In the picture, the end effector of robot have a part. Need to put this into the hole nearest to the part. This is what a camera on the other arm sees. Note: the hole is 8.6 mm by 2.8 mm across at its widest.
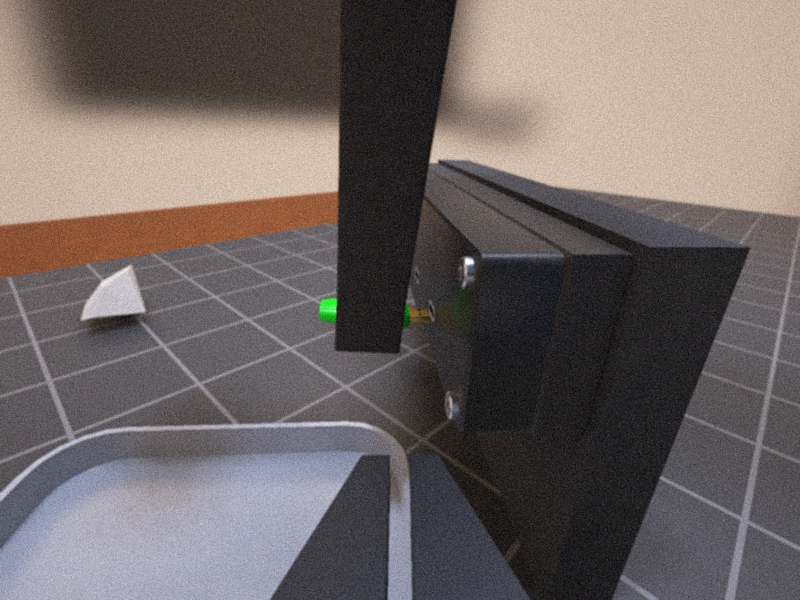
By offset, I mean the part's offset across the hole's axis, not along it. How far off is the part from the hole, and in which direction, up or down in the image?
1.8 mm down
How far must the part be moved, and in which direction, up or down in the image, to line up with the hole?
1.8 mm up
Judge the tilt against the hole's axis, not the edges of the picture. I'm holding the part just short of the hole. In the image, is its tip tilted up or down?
Down
